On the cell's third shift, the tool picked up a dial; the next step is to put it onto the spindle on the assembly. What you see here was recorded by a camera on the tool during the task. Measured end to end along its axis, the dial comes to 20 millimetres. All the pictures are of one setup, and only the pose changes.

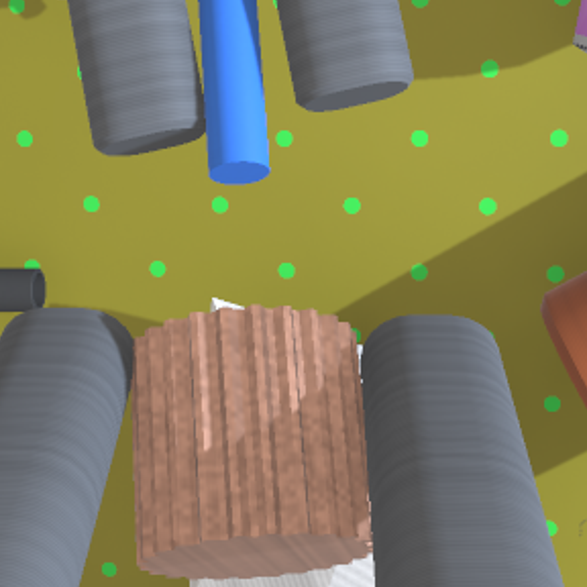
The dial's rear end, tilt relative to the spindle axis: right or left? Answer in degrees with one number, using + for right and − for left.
0

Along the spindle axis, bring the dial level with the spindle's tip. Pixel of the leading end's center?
(229, 130)

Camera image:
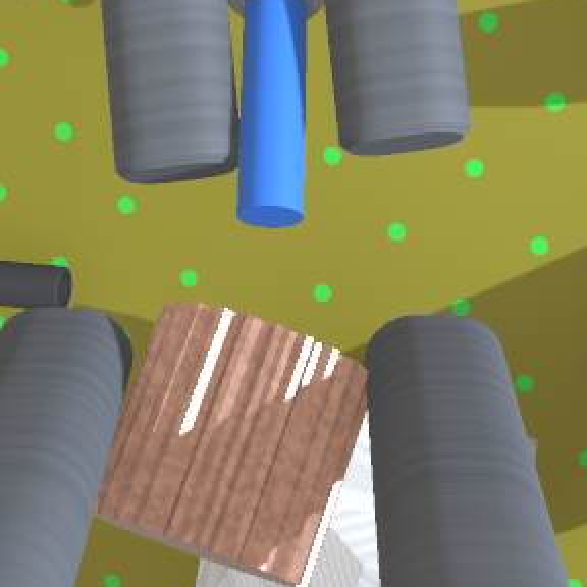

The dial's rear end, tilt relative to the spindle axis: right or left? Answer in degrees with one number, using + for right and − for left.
-18

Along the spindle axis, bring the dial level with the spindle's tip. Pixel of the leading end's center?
(272, 211)

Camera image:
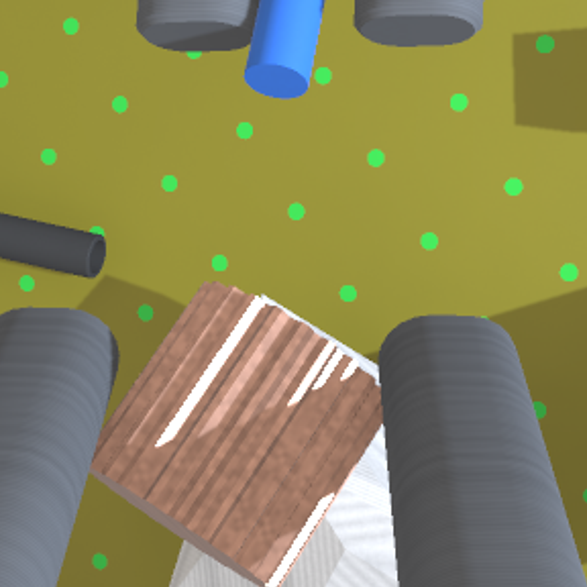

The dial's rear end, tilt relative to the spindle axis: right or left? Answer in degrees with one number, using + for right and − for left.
-22

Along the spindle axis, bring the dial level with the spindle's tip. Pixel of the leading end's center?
(340, 102)

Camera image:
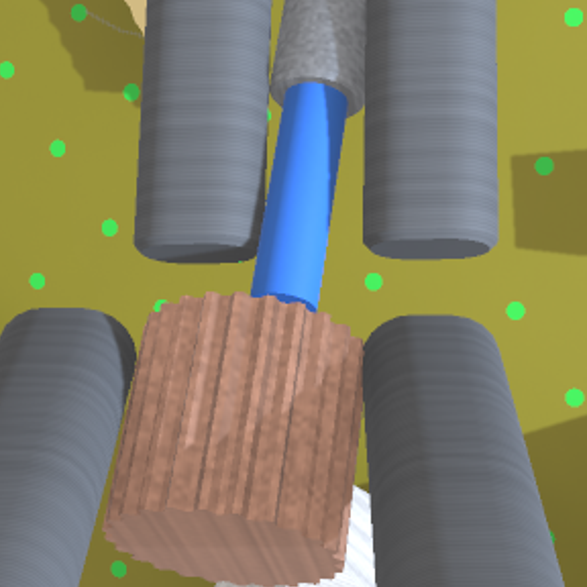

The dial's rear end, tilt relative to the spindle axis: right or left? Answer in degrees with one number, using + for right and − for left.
0

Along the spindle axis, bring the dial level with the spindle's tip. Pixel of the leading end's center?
(263, 303)

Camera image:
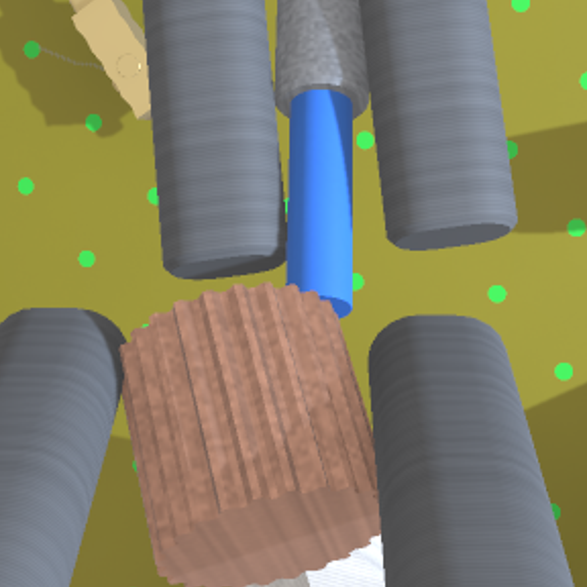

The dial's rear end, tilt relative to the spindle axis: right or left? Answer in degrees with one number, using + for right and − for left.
+15

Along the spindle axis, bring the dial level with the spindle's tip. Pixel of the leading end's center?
(230, 294)

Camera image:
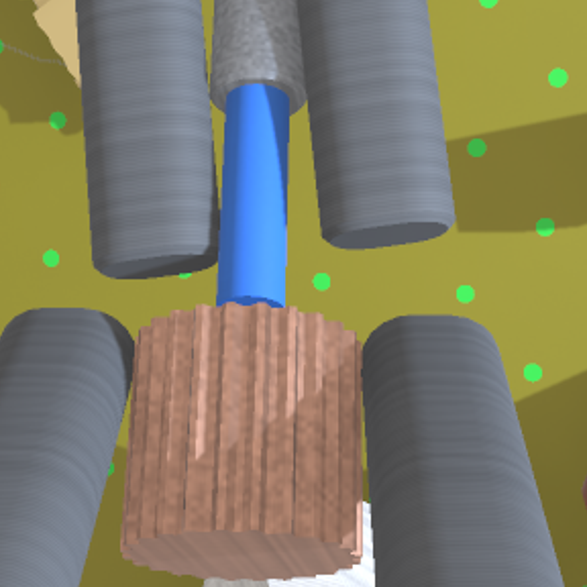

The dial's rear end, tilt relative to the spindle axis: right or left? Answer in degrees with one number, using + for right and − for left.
0

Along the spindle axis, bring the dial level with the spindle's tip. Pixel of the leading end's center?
(250, 309)

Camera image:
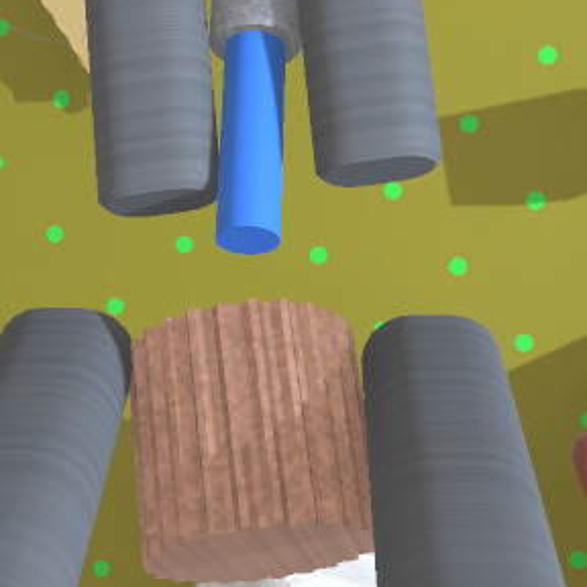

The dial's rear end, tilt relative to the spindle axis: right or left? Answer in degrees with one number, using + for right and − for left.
+8

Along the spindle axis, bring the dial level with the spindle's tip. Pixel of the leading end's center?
(245, 225)

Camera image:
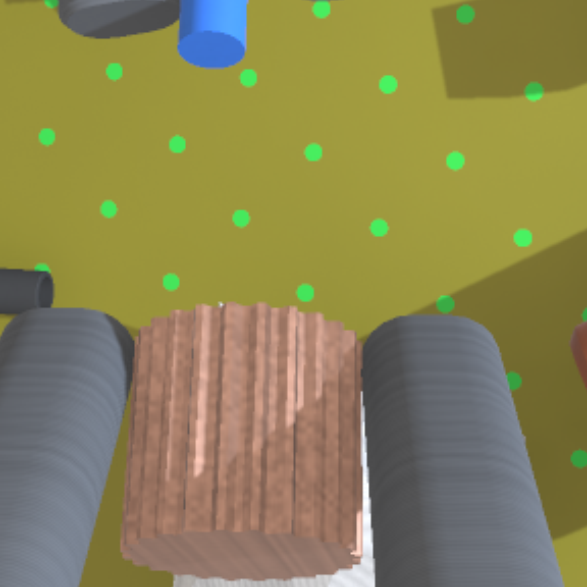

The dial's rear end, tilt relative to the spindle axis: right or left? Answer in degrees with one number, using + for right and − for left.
0

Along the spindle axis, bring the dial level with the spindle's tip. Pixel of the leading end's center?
(258, 93)
